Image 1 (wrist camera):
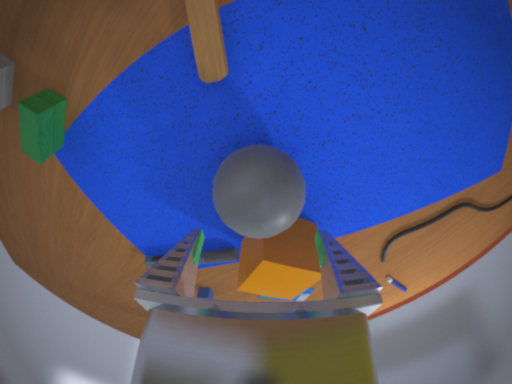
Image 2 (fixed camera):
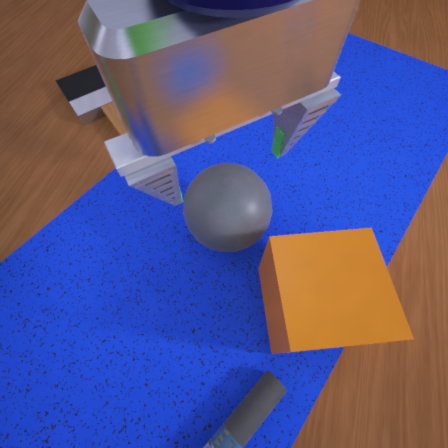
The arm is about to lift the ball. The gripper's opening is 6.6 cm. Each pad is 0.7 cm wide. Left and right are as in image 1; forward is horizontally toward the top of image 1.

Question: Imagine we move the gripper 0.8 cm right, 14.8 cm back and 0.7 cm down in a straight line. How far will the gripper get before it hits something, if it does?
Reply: All the way
